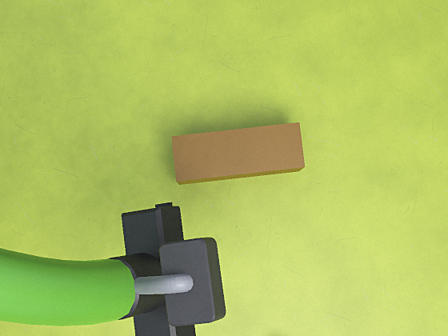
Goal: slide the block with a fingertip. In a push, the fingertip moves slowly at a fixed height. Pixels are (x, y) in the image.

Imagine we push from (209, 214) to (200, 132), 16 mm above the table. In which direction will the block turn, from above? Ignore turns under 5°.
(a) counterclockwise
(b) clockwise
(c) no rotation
b
